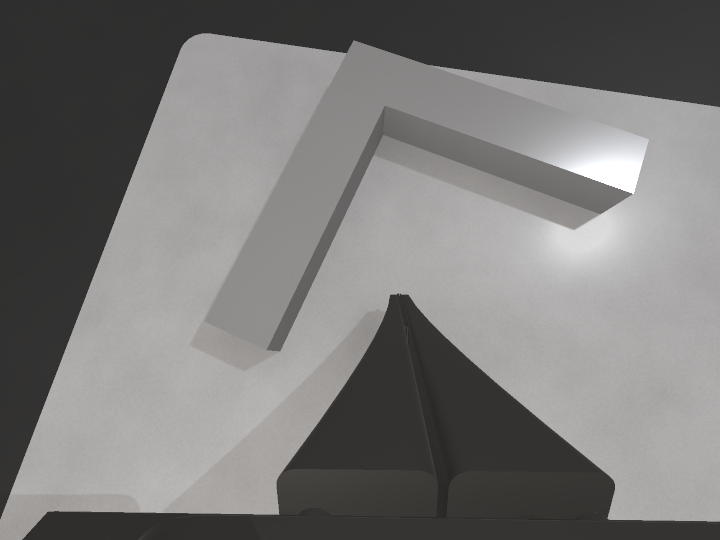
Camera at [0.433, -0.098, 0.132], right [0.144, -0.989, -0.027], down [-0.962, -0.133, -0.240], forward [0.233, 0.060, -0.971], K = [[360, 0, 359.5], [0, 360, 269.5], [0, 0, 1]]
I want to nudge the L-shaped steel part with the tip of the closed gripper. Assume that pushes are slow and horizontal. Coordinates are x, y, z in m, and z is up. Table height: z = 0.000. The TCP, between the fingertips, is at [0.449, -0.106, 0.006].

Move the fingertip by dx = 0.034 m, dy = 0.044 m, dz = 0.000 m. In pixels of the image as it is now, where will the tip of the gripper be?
[293, 211]

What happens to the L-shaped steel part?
It slides, and turns clockwise by about 15° (seen from above).

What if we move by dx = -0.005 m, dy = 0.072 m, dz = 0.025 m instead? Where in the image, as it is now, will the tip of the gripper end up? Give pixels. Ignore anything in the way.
[156, 287]

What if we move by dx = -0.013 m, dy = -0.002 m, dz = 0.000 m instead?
[400, 356]

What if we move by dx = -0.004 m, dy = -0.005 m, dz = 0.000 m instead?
[410, 329]
